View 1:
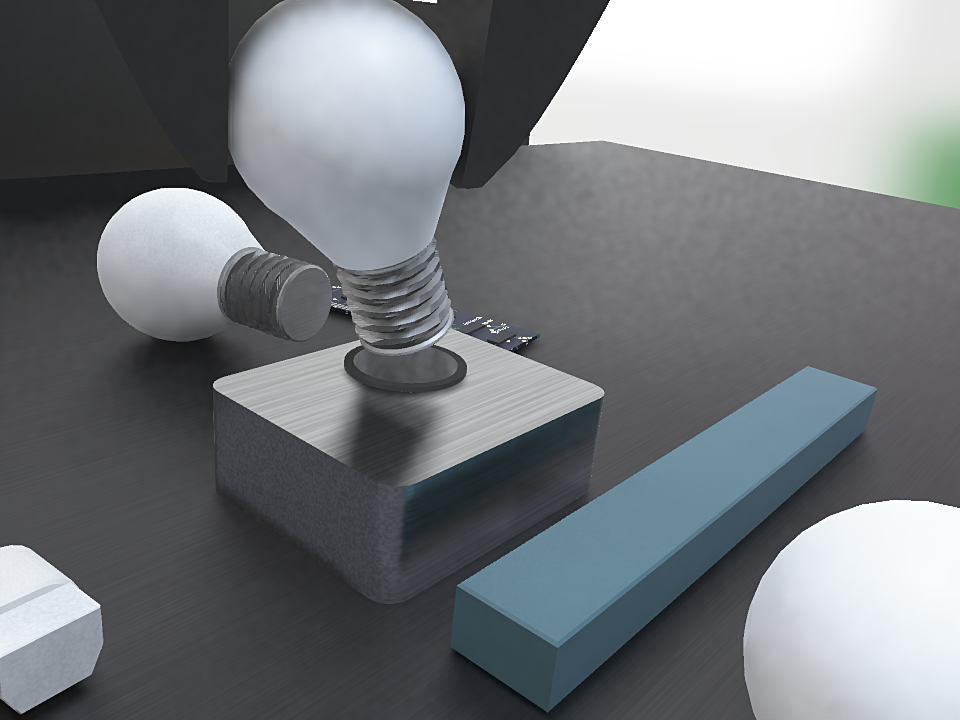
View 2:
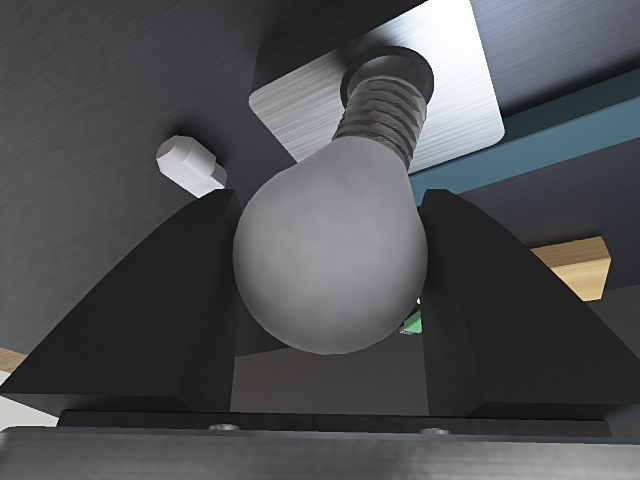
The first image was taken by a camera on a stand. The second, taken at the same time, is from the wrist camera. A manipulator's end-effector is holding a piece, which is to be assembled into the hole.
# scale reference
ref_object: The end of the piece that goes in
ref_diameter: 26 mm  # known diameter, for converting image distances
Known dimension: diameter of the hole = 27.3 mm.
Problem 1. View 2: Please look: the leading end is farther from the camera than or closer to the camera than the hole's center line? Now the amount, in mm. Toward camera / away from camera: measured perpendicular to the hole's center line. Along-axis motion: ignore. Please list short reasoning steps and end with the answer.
View 2: leading end at [389, 104], hole at [386, 91]
View 1: leading end at [406, 328], hole at [406, 362]
Let g be the gap along the axis, d the offset away from view 2's camera, and s the offset to the right in view 2
s ≈ 0.4 mm
In view 2 it looks 4.0 mm out along the axis: 0.61 g + 0.8 d = 4.0
In view 1 it looks 8.7 mm out along the axis: 0.93 g - 0.33 d + 0.18 s = 8.7
Solving: g = 8.7 mm, d = -1.6 mm
=> 1.6 mm closer
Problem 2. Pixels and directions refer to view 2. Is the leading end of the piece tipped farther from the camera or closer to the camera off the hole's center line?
closer
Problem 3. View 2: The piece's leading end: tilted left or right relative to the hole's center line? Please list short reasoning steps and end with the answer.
Leading end at [389, 104]
50 mm back along its center line: [338, 232]
If it were straight, that would be at [404, 227]
The difference has a component of 67.0 px left
At about 3.69 px/mm, that's 67.0 / 3.69 = 18.2 mm
Its tail end leans asin(18.2 / 50) = 21° that way, so its leading end points right
=> right
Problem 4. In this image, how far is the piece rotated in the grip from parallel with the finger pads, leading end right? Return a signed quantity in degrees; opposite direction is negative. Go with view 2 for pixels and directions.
20
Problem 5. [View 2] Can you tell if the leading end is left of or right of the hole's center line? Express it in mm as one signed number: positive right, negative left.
0.4
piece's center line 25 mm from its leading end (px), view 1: [382, 245]
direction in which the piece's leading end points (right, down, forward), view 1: [0.18, 0.79, 0.59]
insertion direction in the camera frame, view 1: [-0.09, 0.92, 0.37]
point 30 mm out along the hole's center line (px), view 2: [394, 154]
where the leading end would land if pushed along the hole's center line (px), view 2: [387, 87]
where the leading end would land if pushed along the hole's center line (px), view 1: [404, 359]
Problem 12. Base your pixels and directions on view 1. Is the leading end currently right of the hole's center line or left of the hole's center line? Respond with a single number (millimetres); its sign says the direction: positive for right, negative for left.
-0.4
